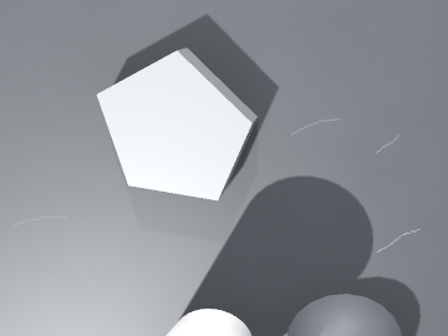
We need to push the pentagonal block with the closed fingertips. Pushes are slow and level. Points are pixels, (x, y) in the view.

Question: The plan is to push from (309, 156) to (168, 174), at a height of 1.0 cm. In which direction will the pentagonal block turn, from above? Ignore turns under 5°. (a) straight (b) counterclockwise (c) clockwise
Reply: c
